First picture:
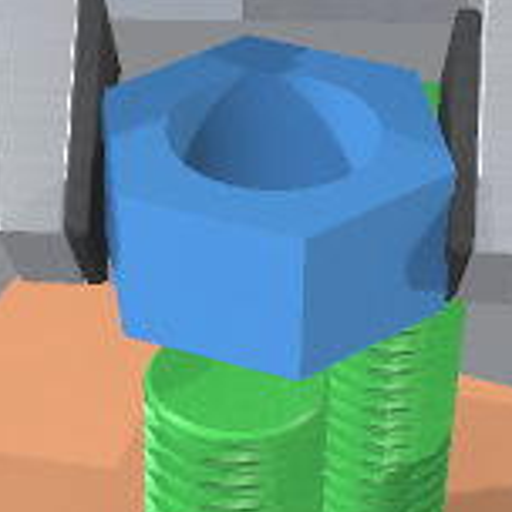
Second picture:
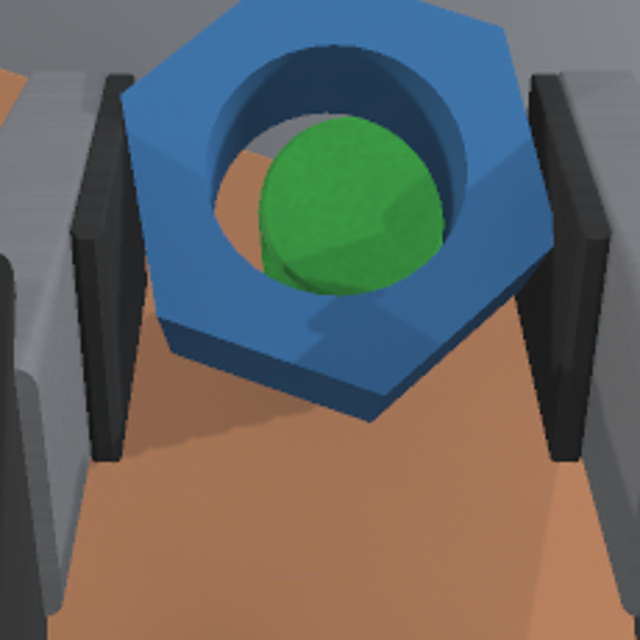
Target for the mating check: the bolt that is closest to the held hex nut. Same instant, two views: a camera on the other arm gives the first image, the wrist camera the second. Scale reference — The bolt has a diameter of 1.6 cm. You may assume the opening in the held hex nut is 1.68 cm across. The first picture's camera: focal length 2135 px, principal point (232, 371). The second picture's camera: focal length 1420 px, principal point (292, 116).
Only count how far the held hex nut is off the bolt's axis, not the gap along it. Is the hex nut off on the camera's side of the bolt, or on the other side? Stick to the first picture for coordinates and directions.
the other side

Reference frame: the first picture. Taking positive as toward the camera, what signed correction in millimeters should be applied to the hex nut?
+3.4 mm

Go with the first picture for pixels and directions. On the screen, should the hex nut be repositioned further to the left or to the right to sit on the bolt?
It should be repositioned further to the left.
